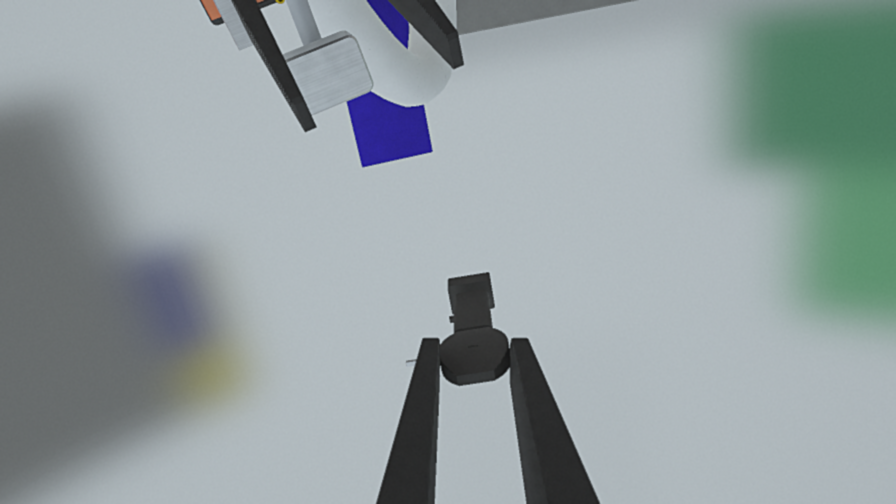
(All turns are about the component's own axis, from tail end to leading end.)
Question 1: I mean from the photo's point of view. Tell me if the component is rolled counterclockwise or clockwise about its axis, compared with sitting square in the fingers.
counterclockwise
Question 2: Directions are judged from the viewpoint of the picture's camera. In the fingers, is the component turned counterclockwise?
yes
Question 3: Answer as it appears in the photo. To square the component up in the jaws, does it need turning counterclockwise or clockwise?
clockwise
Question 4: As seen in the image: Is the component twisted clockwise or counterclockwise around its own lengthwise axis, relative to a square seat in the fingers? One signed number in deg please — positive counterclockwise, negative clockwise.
10
